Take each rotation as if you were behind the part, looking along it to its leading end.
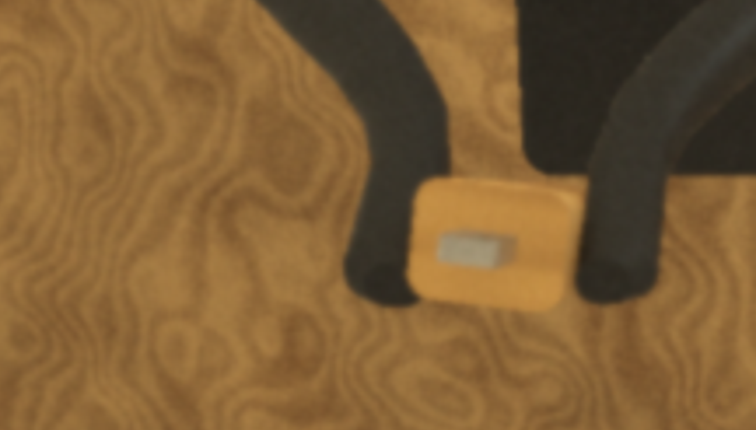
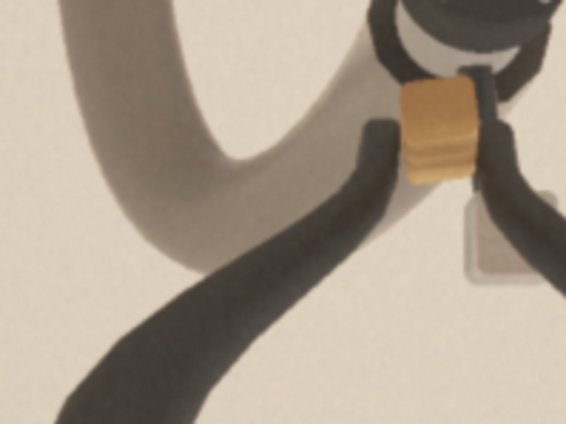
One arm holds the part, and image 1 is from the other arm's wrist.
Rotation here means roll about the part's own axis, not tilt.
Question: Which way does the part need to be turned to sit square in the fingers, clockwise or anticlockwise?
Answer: Clockwise
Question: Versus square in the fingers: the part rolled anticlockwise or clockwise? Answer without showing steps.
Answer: Anticlockwise
